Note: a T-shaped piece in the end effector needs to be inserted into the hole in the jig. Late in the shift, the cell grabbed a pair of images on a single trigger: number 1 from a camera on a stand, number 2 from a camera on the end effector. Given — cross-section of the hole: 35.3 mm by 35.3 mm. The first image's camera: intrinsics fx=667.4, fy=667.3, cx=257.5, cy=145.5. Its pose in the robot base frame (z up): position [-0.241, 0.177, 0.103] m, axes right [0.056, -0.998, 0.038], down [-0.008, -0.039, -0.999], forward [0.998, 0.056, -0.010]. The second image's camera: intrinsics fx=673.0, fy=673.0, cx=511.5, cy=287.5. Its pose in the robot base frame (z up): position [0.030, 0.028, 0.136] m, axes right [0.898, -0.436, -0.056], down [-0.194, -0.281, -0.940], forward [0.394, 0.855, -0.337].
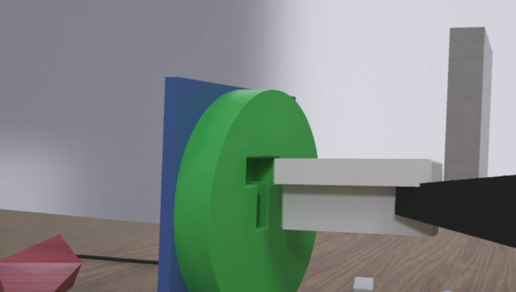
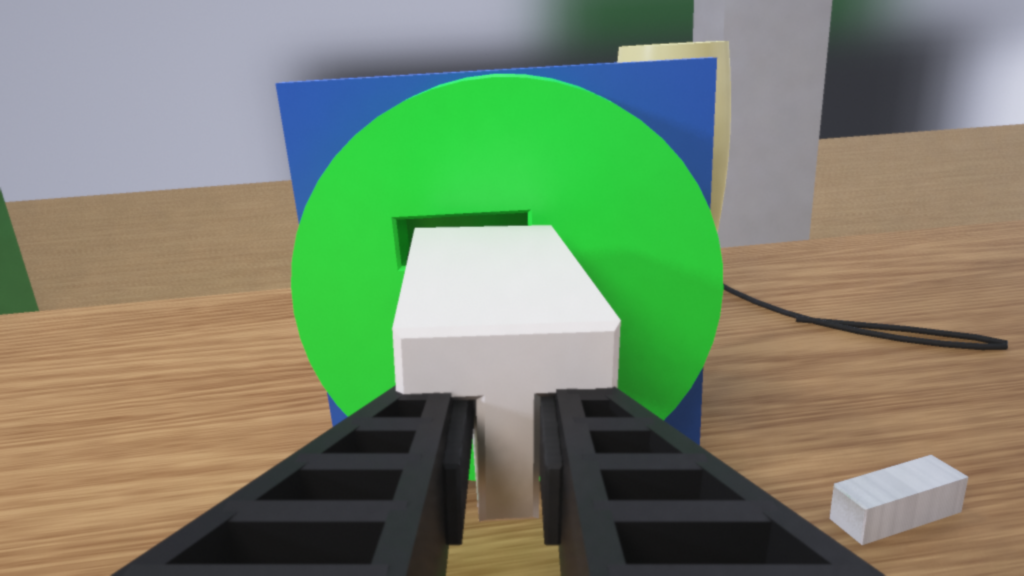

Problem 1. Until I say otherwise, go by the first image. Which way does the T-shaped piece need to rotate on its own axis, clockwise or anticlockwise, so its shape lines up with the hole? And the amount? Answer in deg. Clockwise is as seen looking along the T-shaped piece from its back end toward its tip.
3° anticlockwise
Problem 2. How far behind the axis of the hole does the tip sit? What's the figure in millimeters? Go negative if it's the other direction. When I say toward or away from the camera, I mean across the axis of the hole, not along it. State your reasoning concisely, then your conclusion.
The first image: tip at (284, 194), hole at (263, 193)
The second image: tip at (484, 290), hole at (466, 279)
Let g be the gap along the axis, d the offset away from the first image's camera, and s the offset downward in the first image
s ≈ -0.4 mm
In the first image it looks 10.7 mm out along the axis: 0.88 g + 0.47 d = 10.7
In the second image it looks 5.0 mm across the axis (right is positive): 0.99 d + 0.17 s = 5.0
Solving: g = 9.4 mm, d = 5.1 mm
So: 5.1
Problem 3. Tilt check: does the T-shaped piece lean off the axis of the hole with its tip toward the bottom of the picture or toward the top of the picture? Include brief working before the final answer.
Tip at (284, 194)
50 mm back along its center line: (383, 196)
If it were straight, that would be at (380, 202)
The difference has a component of 5.6 px toward the top of the picture
At about 2.14 px/mm, that's 5.6 / 2.14 = 2.6 mm
Its back end leans asin(2.6 / 50) = 3° that way, so its tip points toward the bottom of the picture
So: down
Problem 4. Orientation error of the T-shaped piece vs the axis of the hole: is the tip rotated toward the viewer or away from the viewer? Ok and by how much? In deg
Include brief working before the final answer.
Tip at (284, 194)
50 mm back along its center line: (383, 196)
If it were straight, that would be at (380, 202)
The difference has a component of 3.1 px away from the viewer
At about 0.68 px/mm, that's 3.1 / 0.68 = 4.6 mm
Its back end leans asin(4.6 / 50) = 5° that way, so its tip points toward the viewer
So: 5° toward
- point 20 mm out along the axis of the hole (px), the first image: (299, 196)
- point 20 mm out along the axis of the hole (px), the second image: (461, 306)
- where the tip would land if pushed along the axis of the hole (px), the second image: (485, 278)
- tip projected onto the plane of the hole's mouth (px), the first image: (268, 192)
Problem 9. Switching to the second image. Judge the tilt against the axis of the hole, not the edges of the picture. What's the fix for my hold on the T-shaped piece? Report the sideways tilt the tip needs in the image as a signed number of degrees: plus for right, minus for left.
5°
